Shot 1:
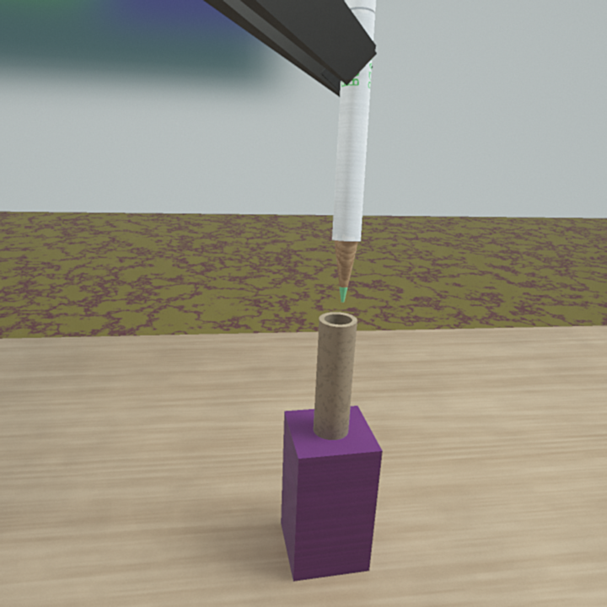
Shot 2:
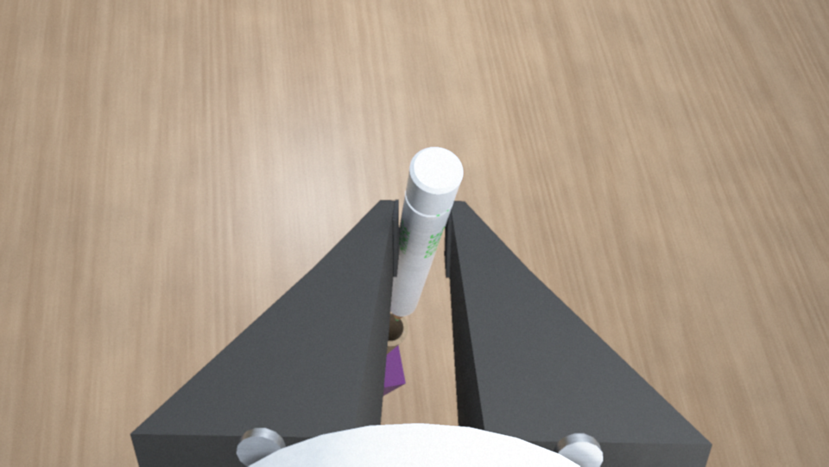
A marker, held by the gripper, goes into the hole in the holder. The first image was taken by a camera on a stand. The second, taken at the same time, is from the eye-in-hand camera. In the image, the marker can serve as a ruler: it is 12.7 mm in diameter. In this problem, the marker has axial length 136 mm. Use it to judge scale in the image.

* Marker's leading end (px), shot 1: [342, 302]
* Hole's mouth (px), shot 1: [338, 319]
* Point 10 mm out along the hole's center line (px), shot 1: [339, 299]
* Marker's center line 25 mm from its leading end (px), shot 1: [345, 247]
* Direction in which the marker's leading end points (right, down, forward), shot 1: [-0.05, 0.98, 0.18]
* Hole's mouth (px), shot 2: [389, 327]
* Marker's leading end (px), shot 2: [397, 319]
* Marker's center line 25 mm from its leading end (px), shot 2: [401, 303]
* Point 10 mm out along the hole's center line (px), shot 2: [395, 321]
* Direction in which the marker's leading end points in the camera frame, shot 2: [-0.10, 0.40, 0.91]
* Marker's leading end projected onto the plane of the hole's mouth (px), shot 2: [392, 324]
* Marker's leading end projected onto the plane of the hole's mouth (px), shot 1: [341, 320]
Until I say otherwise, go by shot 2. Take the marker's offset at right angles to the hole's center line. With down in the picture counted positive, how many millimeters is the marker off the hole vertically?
-1 mm
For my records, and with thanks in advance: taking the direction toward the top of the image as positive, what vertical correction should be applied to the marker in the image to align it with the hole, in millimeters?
-1 mm
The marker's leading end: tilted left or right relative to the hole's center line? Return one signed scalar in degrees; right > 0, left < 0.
10
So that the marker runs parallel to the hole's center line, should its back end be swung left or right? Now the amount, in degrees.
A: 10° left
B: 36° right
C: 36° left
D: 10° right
D
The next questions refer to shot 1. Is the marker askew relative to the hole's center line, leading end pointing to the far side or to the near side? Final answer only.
Near side
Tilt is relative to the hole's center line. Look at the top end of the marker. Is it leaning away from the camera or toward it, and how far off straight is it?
Away from the camera, 10 degrees
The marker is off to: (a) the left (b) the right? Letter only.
b
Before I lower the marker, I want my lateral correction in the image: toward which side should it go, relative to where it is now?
The left.
